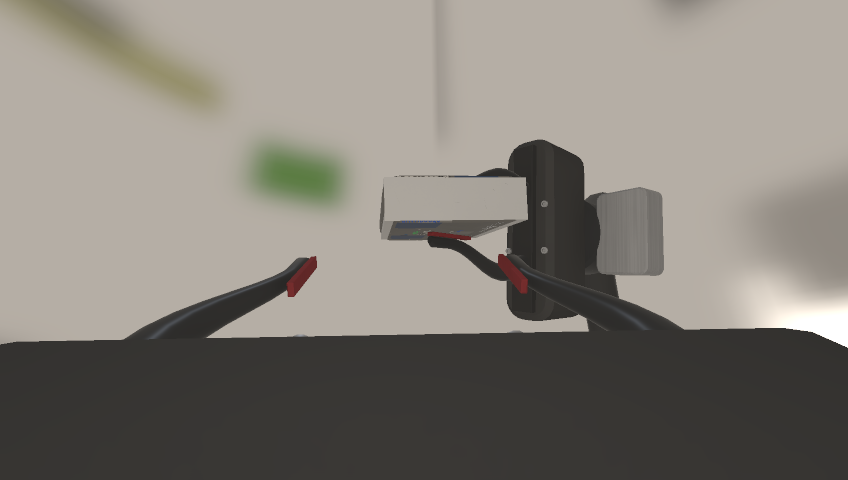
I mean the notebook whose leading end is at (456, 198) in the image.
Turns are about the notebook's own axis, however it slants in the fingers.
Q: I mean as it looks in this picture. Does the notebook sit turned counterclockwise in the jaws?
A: Yes
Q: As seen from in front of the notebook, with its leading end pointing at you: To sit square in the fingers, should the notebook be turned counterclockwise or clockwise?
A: Clockwise
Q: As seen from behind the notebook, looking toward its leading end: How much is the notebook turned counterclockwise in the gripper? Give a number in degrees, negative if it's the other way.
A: -3
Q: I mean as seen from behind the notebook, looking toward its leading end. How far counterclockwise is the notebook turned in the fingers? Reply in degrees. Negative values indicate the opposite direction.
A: -3
